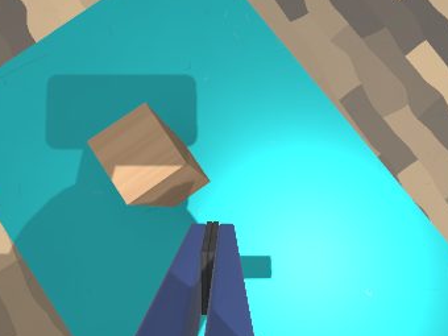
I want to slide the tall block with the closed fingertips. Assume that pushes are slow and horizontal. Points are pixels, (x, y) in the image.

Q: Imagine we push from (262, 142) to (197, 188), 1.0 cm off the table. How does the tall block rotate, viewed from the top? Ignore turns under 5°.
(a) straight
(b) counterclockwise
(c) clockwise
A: c
